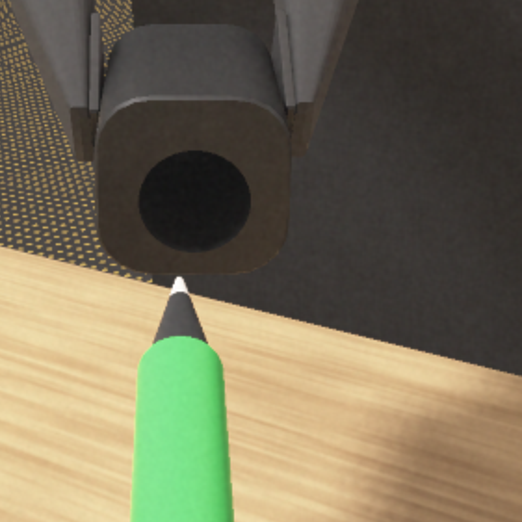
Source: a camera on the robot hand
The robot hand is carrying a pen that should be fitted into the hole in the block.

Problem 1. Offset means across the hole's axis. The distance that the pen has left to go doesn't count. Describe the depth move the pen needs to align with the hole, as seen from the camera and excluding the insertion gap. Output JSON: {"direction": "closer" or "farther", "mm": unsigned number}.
{"direction": "closer", "mm": 4.2}

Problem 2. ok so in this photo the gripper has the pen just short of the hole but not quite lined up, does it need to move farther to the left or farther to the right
farther to the right

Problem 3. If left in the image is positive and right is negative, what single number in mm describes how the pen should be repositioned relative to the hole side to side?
-2.5 mm

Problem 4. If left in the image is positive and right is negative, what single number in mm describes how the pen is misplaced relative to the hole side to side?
+2.5 mm
